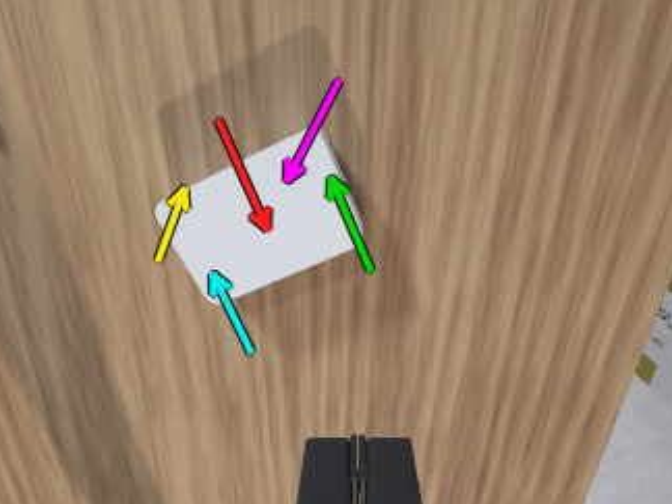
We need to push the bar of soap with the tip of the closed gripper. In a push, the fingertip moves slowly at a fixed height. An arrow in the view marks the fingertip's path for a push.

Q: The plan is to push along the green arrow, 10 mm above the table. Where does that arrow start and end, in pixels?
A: From (370, 269) to (331, 179)

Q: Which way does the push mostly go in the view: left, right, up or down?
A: up

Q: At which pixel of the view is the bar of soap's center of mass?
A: (264, 218)

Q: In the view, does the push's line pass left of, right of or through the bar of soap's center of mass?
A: Right of it

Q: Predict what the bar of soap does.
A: It slides, and turns counterclockwise by about 40° (seen from above).
